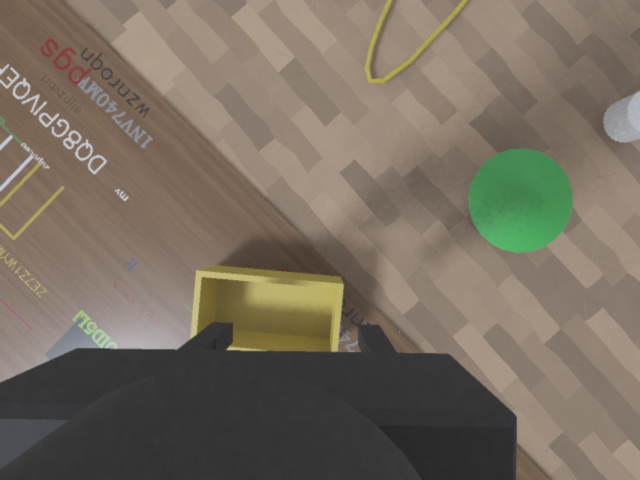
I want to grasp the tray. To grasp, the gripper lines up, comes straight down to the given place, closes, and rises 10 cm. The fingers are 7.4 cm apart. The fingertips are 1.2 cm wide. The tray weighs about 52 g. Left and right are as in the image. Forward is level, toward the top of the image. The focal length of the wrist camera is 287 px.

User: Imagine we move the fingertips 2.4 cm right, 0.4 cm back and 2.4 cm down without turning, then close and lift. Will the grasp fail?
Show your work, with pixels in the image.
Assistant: Open fingertips: (279, 326) and (389, 327)
Their height above the table: 4.2 cm
Way in: clear.
Between the pads: nothing. They close 0.4 cm short of it.
Answer: Yes
